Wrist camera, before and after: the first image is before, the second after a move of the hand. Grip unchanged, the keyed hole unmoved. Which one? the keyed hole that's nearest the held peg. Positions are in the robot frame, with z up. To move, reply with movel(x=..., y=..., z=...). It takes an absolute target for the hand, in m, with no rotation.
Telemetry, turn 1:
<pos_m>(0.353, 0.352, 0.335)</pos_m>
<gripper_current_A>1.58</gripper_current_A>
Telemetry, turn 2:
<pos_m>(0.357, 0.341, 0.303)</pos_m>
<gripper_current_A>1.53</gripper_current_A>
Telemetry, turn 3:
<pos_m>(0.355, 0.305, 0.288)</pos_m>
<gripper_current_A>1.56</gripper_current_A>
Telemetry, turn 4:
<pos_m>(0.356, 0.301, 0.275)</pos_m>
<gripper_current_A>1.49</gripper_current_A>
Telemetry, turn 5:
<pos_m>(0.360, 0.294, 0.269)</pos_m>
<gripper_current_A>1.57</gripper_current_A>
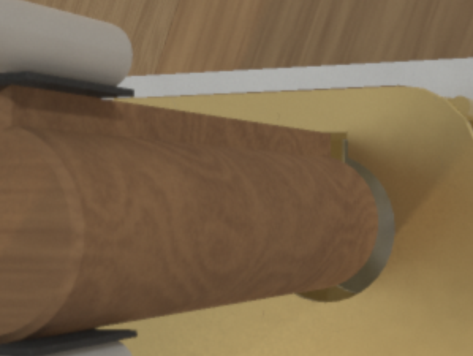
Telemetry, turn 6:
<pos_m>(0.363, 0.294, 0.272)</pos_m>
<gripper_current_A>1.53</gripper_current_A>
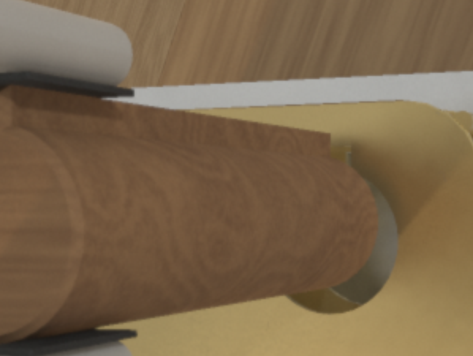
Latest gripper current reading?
1.53 A
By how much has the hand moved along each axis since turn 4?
(0.007, -0.007, -0.003)
